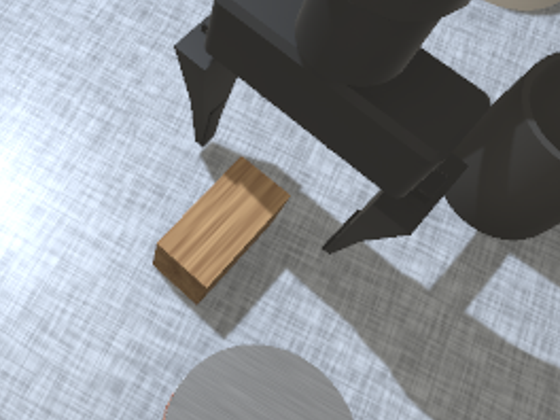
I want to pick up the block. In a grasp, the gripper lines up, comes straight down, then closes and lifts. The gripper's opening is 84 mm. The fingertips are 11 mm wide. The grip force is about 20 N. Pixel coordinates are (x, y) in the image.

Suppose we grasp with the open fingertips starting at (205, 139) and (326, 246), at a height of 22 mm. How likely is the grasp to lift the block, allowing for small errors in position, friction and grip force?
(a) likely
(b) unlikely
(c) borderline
a
